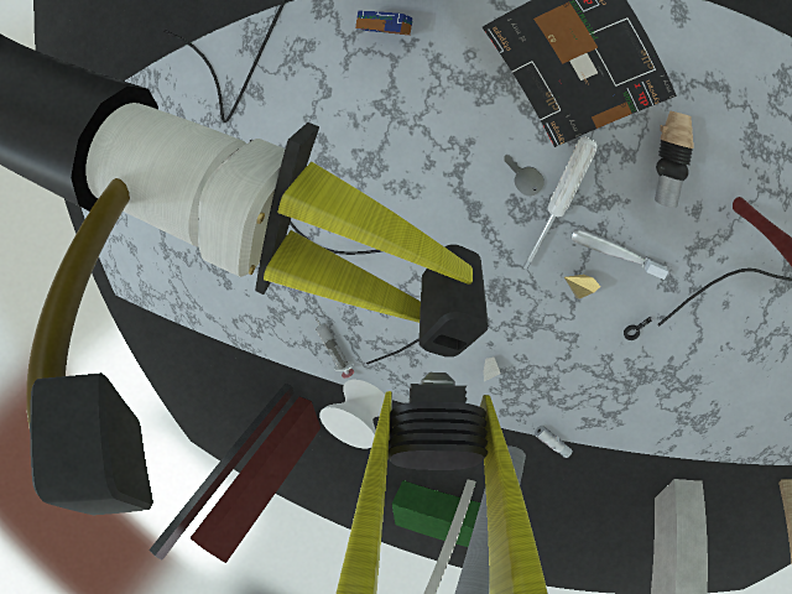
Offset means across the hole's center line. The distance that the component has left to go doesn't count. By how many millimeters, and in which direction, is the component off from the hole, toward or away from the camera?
4.1 mm toward the camera

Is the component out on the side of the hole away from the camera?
No

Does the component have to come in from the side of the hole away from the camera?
No

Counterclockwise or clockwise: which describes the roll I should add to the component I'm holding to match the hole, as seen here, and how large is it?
Clockwise, 23.6°.

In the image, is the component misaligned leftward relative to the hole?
Yes
